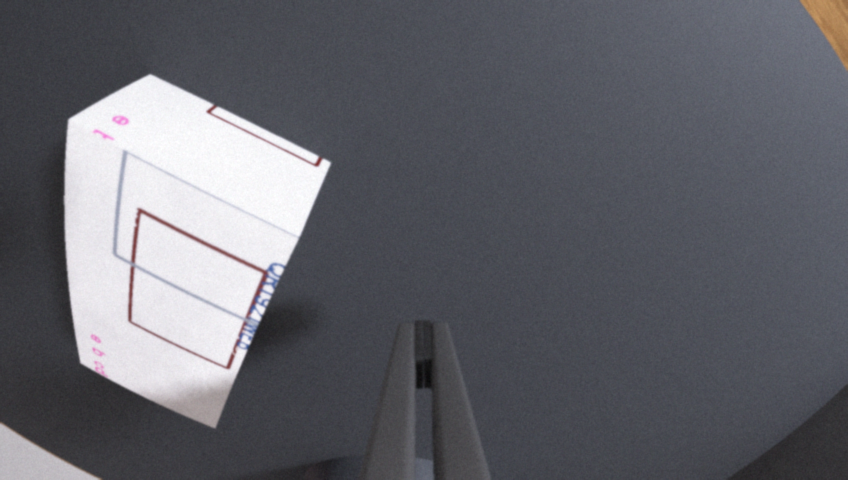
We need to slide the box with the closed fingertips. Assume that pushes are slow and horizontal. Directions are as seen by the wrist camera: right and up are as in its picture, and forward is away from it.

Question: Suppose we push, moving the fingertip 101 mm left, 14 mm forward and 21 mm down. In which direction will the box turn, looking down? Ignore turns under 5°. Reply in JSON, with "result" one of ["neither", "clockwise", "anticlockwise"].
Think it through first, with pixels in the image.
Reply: The push goes from (422, 336) to (171, 365).
In the image, it goes mostly left.
The center of mass is at (173, 281). Projected to the push's height, it's at (155, 309).
The push's line passes below the center of mass.
Pushing left, below the center of mass, turns it clockwise.
Answer: {"result": "clockwise"}

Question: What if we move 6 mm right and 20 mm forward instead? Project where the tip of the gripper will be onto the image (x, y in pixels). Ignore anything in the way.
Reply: (439, 323)

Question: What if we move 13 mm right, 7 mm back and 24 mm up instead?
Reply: (467, 259)

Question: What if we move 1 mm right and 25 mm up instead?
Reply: (425, 257)

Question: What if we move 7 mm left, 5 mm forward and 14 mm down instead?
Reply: (401, 372)

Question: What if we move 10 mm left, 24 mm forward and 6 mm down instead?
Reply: (395, 336)
